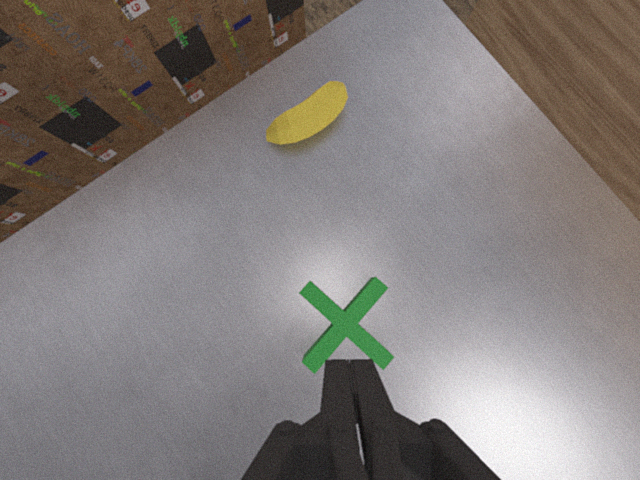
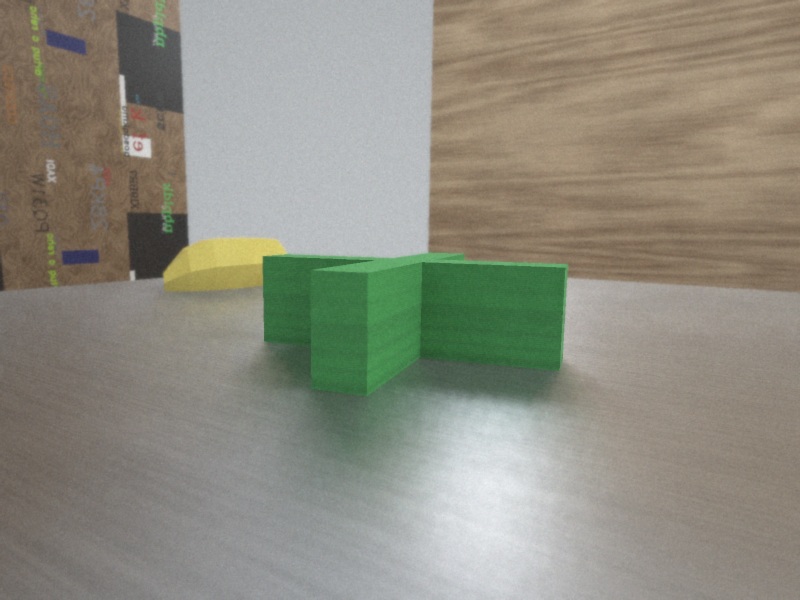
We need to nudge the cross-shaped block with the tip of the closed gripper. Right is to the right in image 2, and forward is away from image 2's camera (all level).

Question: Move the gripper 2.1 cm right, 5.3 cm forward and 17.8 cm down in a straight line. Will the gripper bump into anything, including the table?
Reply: Yes.
